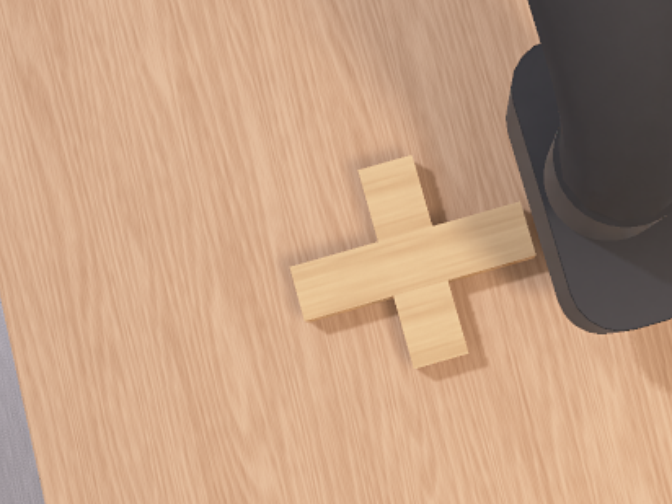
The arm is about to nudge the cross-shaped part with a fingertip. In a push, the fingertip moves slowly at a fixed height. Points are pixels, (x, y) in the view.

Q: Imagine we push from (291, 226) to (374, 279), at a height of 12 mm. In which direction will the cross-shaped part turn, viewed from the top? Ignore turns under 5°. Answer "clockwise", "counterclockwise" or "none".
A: counterclockwise
